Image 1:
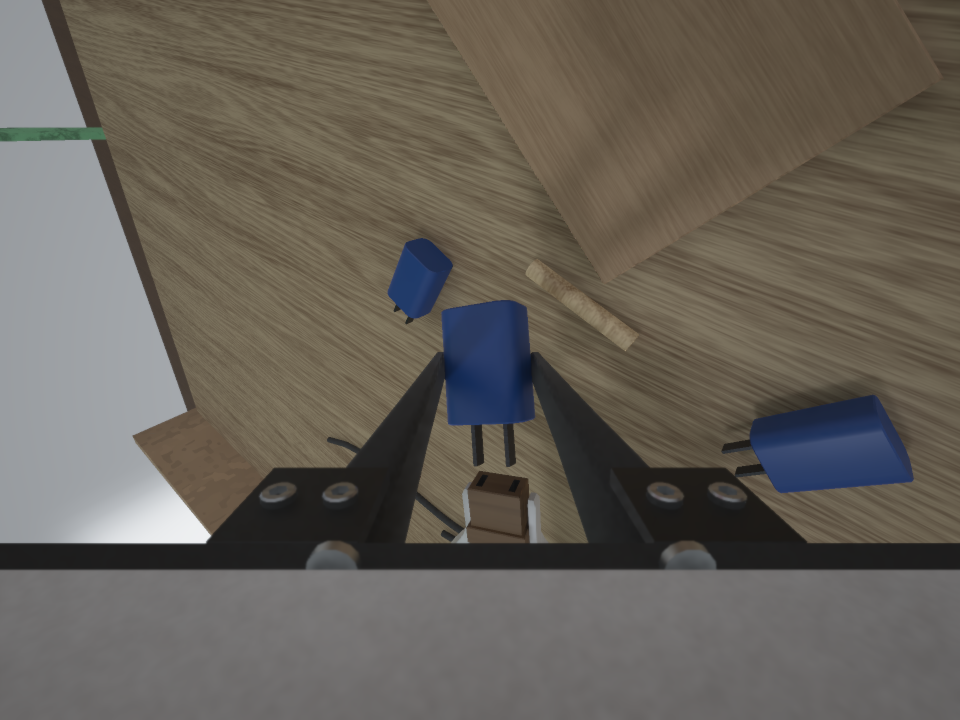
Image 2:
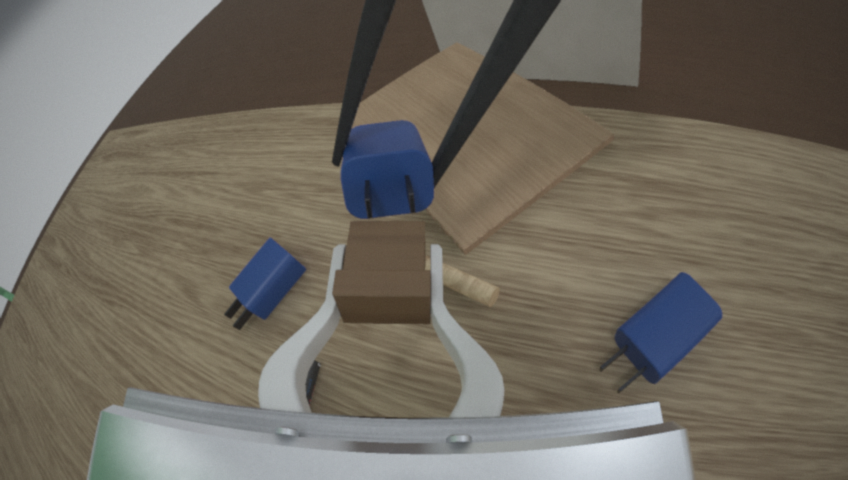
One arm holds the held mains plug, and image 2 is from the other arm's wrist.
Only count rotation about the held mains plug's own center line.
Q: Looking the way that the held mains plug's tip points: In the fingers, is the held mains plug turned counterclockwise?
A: No
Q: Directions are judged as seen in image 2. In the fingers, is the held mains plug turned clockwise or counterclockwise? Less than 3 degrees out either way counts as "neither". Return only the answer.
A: Counterclockwise
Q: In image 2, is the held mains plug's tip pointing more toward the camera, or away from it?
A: Toward
